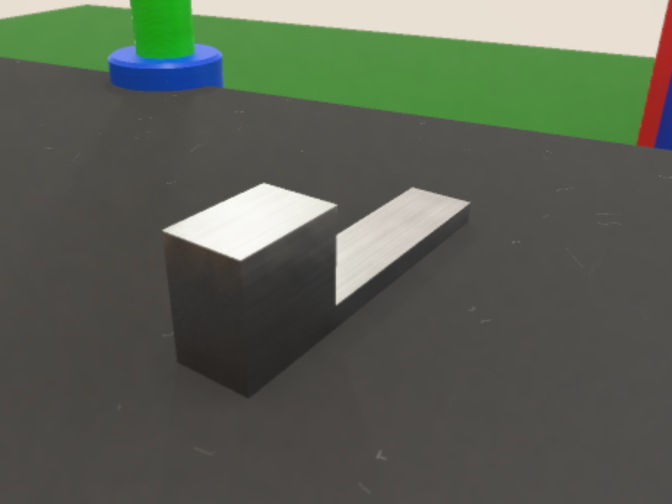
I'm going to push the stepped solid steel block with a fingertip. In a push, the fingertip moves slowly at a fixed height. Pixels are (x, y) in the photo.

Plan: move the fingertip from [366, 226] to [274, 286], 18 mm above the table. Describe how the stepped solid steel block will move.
It slides along with almost no turn.
